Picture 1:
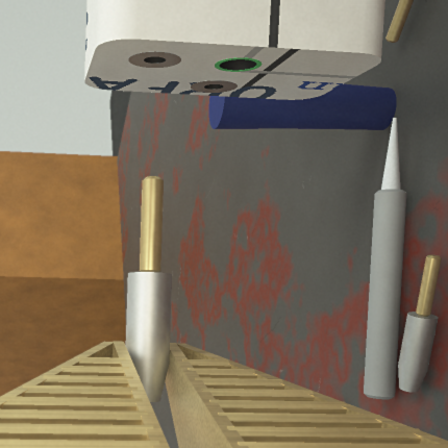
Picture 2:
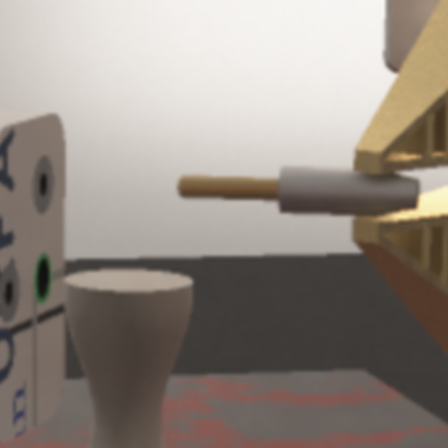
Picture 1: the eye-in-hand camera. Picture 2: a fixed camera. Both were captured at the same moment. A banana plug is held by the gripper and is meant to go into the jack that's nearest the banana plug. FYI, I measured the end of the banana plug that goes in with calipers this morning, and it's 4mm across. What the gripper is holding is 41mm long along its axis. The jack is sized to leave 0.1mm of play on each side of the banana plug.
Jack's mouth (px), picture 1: x=154, y=59
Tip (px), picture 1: x=153, y=177
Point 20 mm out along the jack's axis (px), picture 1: x=150, y=165
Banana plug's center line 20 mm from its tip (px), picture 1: x=149, y=284
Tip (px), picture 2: x=178, y=186
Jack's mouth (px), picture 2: x=43, y=184
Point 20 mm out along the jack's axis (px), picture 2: x=153, y=191
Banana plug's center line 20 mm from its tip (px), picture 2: x=293, y=190
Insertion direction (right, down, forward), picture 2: [-0.96, -0.09, 0.28]
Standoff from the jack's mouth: 23 mm
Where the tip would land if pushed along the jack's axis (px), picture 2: x=53, y=178
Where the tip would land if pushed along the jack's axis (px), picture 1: x=158, y=51

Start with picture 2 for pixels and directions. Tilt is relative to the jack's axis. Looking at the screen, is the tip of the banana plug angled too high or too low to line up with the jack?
Too low

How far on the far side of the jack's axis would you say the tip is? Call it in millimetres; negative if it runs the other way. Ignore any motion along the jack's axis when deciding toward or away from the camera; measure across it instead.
5

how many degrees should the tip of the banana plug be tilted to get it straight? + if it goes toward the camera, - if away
-6°

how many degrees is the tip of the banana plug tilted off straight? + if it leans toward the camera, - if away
+6°
